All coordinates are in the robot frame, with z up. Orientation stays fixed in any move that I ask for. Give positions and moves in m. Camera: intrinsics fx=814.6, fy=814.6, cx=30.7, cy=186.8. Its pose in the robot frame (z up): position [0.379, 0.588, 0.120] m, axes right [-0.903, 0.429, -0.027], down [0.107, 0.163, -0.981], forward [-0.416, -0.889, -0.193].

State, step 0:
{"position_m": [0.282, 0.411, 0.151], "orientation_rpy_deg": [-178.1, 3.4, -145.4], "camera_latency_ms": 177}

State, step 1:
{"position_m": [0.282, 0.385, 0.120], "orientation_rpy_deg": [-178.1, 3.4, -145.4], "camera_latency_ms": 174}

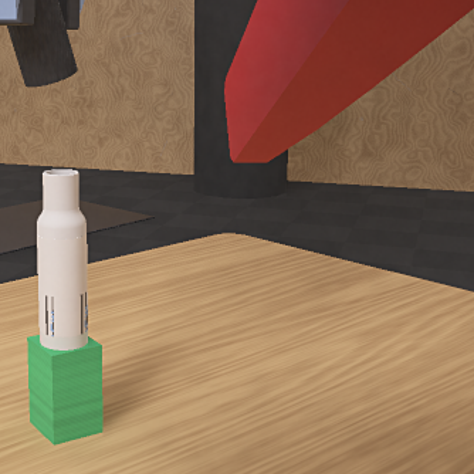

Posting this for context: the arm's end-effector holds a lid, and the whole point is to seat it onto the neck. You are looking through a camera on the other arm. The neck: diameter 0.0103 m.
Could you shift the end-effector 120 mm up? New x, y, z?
[0.282, 0.385, 0.240]
